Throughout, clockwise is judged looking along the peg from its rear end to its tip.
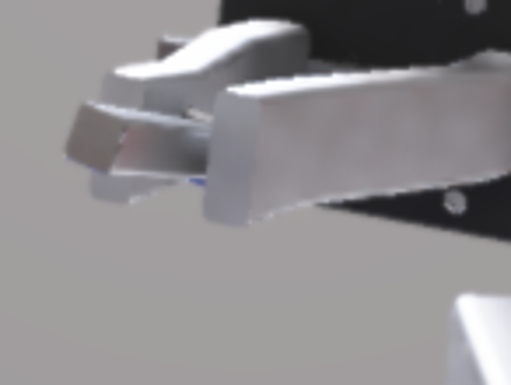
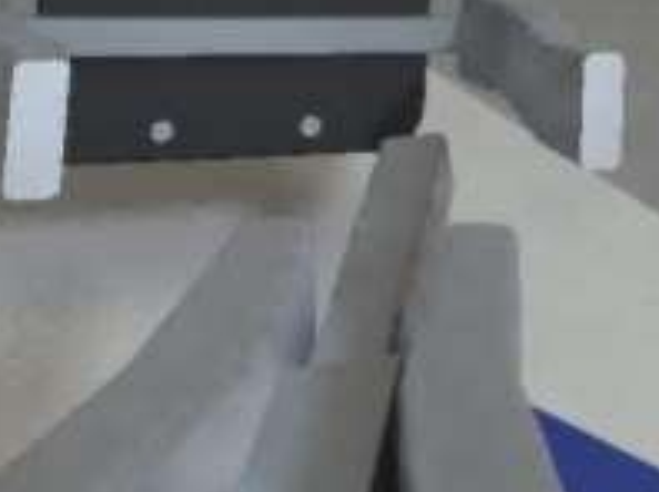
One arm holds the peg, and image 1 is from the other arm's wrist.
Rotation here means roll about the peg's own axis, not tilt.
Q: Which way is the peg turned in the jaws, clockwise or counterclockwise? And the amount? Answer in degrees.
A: 10° counterclockwise
